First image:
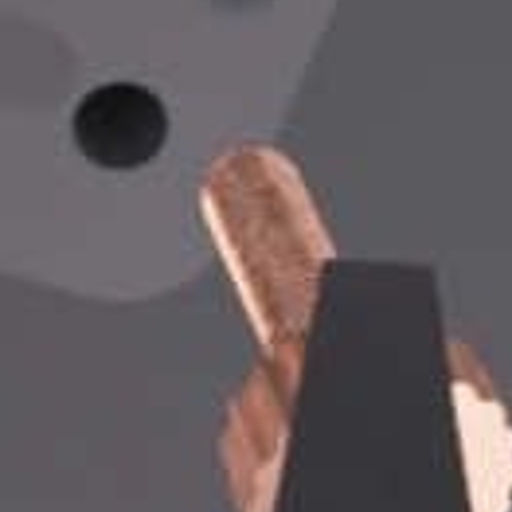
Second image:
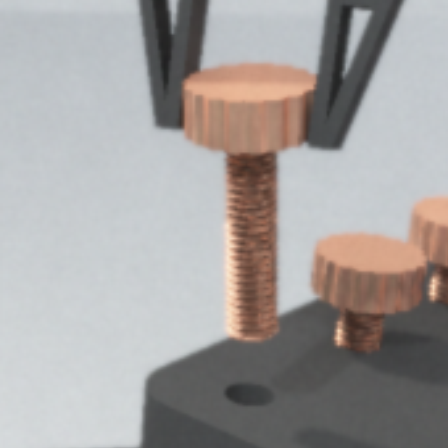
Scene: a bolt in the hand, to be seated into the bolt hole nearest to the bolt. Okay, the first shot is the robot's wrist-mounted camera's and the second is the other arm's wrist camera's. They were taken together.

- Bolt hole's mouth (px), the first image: (120, 126)
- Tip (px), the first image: (248, 186)
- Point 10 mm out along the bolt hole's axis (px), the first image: (137, 179)
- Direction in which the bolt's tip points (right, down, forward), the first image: [-0.32, -0.63, 0.71]
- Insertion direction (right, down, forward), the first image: [-0.27, -0.56, 0.78]
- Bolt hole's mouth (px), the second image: (249, 394)
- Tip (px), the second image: (252, 331)
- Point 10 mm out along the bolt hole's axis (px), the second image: (255, 338)
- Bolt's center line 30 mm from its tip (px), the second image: (251, 141)
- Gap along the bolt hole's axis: 15 mm
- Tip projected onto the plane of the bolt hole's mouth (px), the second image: (243, 417)
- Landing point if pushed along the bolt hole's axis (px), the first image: (216, 109)
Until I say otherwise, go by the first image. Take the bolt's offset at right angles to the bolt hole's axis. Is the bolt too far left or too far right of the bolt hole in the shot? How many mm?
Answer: Right, 8 mm
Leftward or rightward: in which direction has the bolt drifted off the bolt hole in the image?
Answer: Rightward
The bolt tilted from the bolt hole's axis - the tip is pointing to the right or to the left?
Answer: Left
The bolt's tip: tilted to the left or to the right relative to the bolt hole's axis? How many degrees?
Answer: Left, 1.6 degrees
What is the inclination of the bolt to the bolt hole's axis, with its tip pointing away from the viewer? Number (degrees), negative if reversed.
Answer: -6.0
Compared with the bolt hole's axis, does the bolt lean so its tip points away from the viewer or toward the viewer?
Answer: Toward
